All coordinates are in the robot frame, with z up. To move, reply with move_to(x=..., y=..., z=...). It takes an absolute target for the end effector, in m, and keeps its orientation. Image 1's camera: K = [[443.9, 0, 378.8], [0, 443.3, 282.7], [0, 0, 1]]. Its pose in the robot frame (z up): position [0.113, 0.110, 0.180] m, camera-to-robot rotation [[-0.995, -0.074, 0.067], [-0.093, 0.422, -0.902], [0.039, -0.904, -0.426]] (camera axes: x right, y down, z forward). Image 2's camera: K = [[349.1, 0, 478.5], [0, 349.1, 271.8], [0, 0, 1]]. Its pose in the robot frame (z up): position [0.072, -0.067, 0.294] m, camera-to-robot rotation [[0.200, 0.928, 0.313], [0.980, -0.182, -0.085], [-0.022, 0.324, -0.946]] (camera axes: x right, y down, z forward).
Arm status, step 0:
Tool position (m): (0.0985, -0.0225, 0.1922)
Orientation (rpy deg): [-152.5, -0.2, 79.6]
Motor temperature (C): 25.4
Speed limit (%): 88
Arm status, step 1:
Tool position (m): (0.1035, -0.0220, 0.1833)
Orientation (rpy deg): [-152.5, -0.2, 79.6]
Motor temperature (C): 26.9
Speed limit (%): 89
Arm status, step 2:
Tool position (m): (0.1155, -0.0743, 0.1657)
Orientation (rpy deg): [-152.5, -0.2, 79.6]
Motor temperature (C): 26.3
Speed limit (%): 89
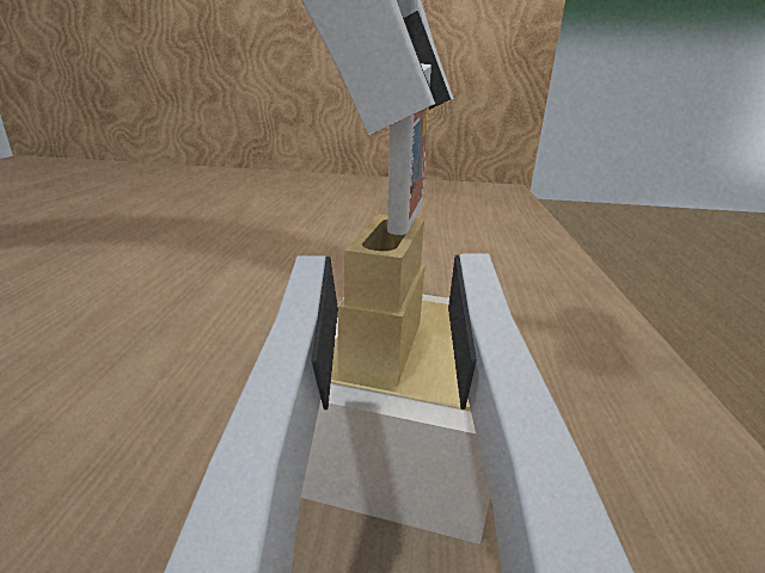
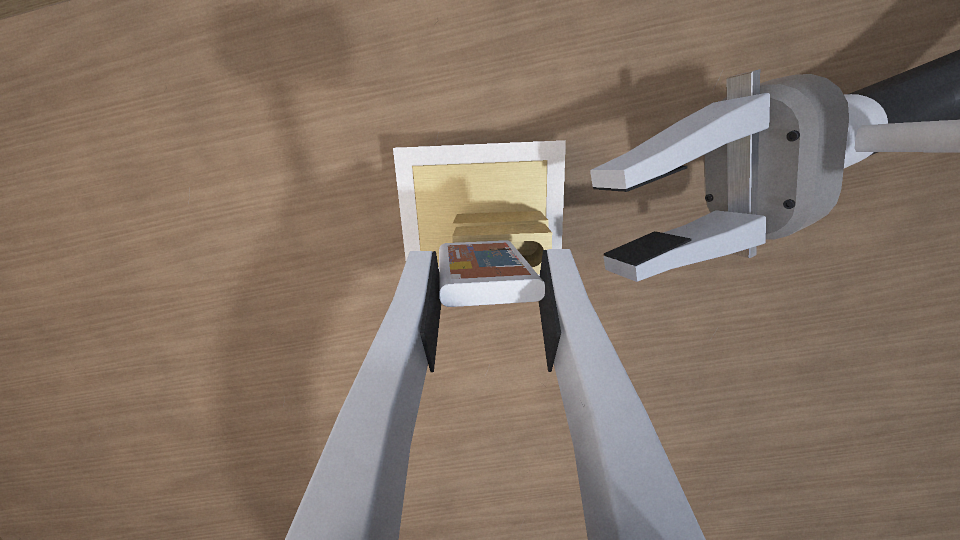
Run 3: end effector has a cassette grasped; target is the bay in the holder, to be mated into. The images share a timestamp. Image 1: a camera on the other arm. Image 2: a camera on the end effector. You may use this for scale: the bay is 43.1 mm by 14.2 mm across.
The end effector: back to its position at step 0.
move_to(x=0.0985, y=-0.0225, z=0.1922)

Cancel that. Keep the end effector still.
move_to(x=0.1155, y=-0.0743, z=0.1657)

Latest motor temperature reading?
26.3 C

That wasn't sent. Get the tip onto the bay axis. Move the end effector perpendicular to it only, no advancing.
move_to(x=0.1220, y=-0.0618, z=0.1657)
